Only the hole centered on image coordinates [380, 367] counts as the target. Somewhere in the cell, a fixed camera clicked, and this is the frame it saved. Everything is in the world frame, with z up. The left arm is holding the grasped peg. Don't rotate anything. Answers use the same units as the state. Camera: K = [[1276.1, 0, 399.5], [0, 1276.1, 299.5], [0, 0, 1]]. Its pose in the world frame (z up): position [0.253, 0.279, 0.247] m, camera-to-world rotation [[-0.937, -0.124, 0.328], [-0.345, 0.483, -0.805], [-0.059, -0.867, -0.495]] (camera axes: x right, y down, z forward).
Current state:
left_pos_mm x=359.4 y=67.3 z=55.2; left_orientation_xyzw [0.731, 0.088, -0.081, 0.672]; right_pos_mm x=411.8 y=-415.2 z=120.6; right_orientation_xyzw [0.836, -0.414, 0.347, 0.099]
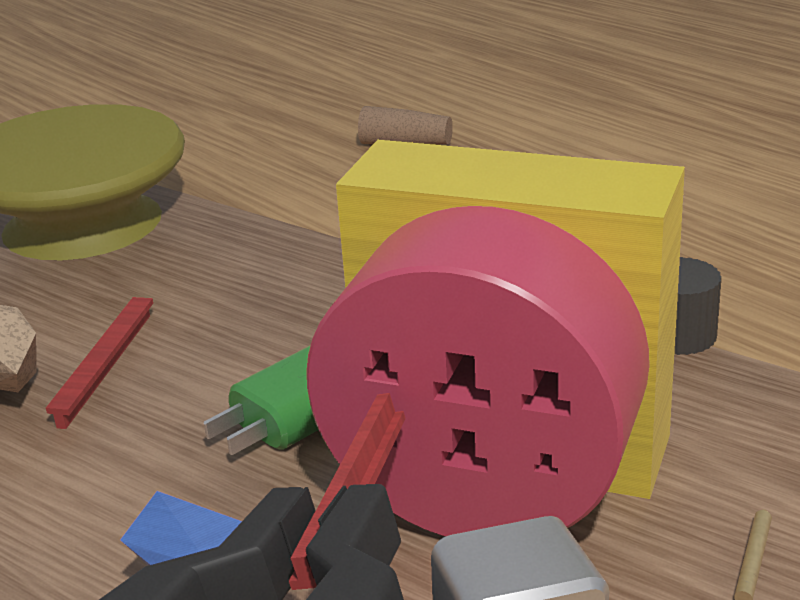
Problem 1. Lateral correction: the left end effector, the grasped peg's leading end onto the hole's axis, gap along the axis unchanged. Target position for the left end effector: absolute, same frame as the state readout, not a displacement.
x=362.6 y=67.3 z=64.8

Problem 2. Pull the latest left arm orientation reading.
[0.731, 0.088, -0.081, 0.672]

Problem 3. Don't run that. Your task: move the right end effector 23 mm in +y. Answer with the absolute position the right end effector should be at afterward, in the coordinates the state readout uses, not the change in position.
x=411.8 y=-392.2 z=120.6
